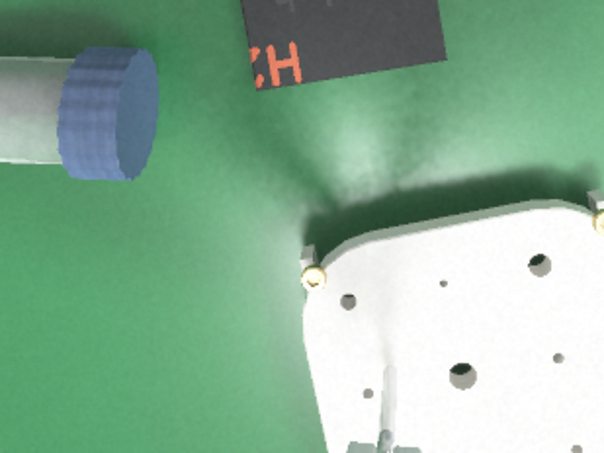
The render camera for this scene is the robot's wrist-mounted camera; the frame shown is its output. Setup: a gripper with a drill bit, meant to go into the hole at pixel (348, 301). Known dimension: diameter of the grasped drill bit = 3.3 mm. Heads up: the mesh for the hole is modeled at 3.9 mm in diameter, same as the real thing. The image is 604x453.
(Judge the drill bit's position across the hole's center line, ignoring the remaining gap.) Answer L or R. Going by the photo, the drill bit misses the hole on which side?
R
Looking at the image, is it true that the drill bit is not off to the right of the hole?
No
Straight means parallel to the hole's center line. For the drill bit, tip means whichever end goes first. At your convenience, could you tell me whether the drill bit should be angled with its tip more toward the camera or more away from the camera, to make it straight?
Toward
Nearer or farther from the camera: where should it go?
nearer
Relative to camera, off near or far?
Far
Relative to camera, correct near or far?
Near
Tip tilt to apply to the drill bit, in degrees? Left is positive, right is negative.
+4.1°
